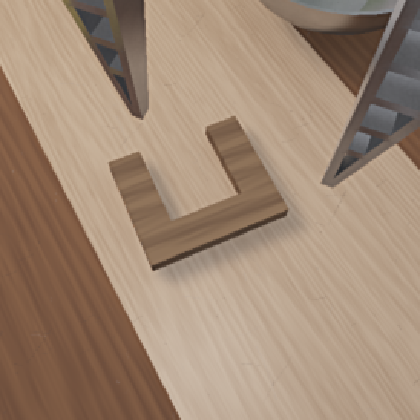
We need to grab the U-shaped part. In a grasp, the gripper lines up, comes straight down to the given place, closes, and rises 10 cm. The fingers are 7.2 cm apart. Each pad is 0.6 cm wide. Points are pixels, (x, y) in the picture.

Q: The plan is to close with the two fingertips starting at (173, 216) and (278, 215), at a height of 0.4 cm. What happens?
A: A finger hits the U-shaped part on the way in.
